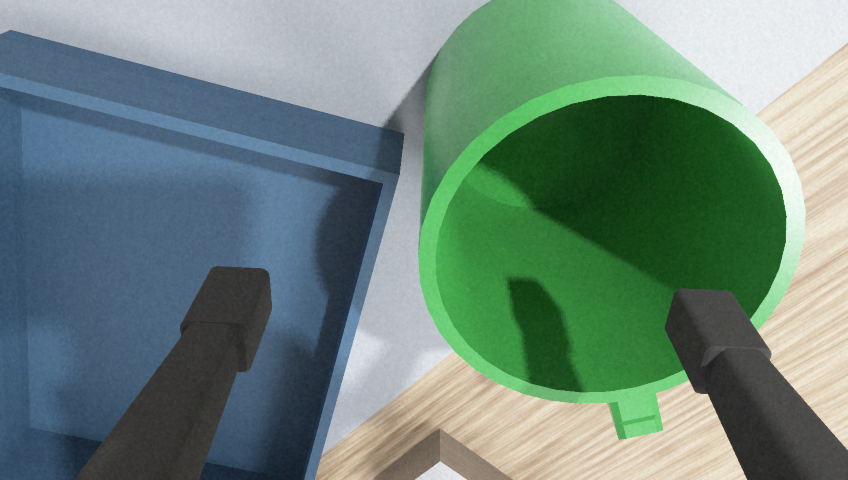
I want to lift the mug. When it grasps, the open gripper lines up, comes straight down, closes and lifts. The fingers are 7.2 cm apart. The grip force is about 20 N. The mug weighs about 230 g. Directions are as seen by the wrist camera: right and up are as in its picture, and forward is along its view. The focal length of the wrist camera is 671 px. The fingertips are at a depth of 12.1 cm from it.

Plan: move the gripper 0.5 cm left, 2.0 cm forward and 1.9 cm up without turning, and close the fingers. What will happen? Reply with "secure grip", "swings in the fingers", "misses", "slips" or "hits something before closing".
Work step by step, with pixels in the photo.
Open fingertips: (267, 194) and (607, 211)
Their height above the table: 8.7 cm
Way in: clear.
The fingers overlap it by 1.0 cm from their tips.
Width at the pads: 0.4 cm
Once gripped, the pads press on it head-on.
Weight: about 230 g
Center of mass: (568, 177), 4.0 cm horizontally from the middle of where it's gripped
The pads can hold that.
Answer: secure grip

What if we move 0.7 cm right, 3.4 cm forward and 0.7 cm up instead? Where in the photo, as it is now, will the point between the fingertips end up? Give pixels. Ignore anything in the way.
(490, 255)

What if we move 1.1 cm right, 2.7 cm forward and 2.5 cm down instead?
(512, 404)

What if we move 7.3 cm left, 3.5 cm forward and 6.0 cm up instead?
(148, 27)

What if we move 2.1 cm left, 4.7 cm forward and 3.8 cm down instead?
(375, 434)
